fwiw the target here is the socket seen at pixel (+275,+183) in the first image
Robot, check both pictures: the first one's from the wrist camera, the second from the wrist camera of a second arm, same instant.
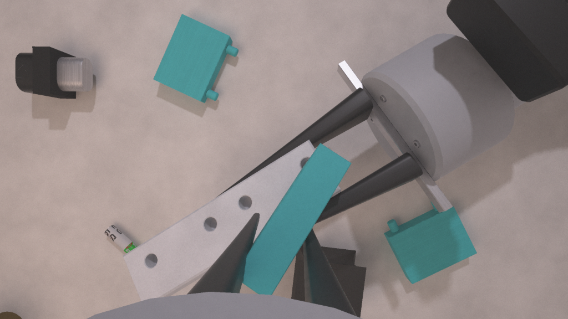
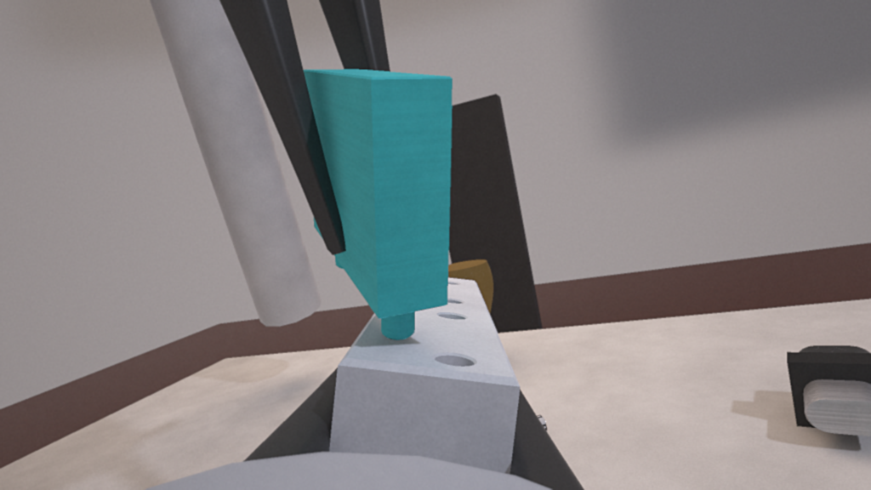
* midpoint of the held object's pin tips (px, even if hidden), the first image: (281, 225)
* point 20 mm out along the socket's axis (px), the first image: (268, 179)
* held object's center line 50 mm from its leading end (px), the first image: (293, 217)
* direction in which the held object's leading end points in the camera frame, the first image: [-0.09, 0.27, 0.96]
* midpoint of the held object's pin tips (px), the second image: (369, 294)
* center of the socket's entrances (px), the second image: (453, 333)
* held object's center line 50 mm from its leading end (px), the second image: (362, 101)
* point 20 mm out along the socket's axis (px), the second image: (462, 254)
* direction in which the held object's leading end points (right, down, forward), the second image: [-0.01, 0.94, 0.33]
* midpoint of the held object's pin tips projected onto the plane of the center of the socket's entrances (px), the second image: (367, 316)
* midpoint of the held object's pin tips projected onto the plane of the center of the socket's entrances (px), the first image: (283, 225)
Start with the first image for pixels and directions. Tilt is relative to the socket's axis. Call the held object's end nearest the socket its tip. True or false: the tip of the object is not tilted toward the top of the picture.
True
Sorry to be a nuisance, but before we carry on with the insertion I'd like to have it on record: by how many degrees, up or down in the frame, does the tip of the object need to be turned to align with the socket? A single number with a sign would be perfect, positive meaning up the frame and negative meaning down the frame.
+4°
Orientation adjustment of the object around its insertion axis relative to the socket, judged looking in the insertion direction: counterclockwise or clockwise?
clockwise
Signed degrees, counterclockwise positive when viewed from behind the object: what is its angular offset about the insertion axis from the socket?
+27
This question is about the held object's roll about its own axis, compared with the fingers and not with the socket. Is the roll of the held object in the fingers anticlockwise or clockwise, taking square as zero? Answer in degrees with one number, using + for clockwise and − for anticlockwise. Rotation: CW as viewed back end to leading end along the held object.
+26
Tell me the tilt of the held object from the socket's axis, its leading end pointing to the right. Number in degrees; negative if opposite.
-17
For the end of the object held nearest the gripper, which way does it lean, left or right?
right
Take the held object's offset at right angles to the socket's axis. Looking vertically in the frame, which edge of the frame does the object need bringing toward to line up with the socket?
The top edge
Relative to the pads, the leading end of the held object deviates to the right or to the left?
left
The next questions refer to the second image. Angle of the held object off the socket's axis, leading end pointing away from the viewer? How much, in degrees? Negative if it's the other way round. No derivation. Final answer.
+17
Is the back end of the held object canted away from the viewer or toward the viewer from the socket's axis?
toward
